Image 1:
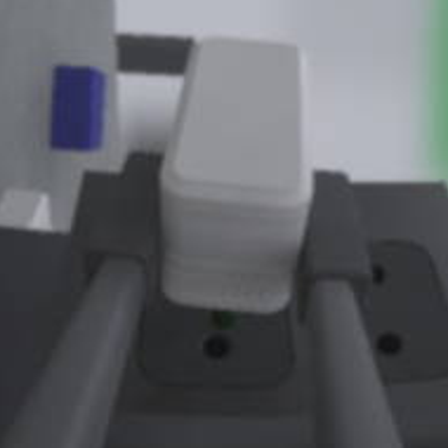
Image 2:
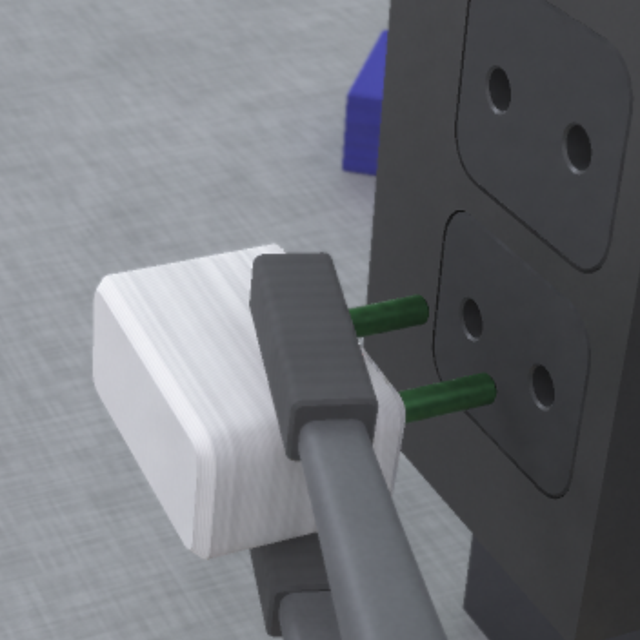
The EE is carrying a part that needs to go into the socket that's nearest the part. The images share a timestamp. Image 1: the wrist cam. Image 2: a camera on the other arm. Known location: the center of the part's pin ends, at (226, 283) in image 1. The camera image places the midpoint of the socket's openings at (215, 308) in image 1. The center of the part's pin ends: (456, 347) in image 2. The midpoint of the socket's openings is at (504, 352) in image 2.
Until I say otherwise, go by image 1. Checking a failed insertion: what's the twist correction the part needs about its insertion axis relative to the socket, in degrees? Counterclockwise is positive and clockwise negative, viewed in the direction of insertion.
5°

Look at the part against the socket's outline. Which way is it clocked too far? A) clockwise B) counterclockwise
A

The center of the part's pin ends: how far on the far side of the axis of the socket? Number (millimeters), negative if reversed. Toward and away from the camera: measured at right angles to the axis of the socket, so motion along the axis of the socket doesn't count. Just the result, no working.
+1.3

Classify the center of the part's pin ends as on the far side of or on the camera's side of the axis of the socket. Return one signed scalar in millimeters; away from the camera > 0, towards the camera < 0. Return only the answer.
+1.3
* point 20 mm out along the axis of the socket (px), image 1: (220, 248)
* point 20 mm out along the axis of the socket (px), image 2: (377, 380)
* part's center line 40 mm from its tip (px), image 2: (188, 405)
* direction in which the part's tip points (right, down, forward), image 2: [0.92, -0.20, 0.33]
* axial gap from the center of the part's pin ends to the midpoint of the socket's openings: 7.3 mm
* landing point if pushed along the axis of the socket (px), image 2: (501, 337)
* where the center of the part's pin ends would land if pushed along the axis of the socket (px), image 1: (224, 303)

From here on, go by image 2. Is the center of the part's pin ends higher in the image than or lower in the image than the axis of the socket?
higher

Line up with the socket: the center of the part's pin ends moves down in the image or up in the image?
down
